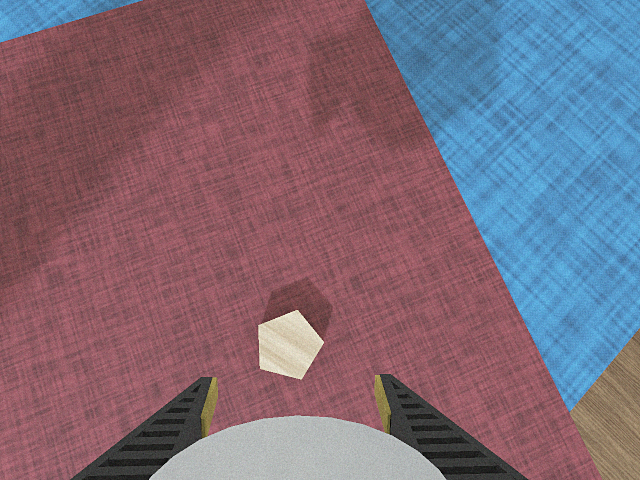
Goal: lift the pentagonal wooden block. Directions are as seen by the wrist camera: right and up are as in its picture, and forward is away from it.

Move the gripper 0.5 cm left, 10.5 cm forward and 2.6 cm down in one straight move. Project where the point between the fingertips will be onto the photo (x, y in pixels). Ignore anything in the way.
(296, 374)

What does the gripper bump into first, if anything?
Nothing
